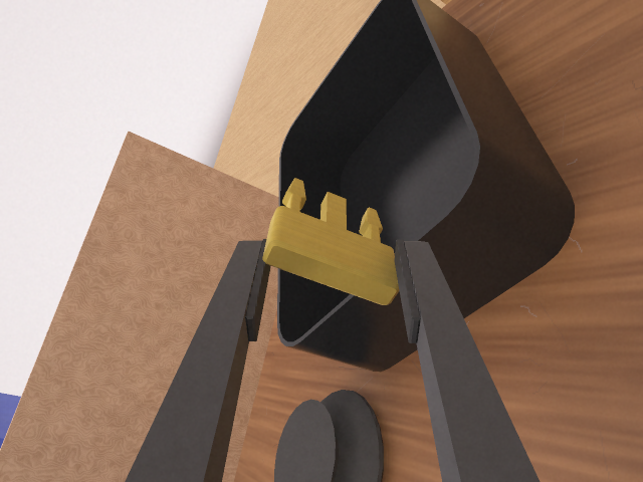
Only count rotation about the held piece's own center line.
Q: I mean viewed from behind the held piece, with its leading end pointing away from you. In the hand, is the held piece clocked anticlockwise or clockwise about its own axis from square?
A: Clockwise

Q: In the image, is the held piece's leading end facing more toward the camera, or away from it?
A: Away

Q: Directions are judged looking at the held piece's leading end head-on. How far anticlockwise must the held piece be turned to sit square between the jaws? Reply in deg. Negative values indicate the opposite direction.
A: -24

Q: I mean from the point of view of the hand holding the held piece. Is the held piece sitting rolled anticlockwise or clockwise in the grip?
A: Clockwise
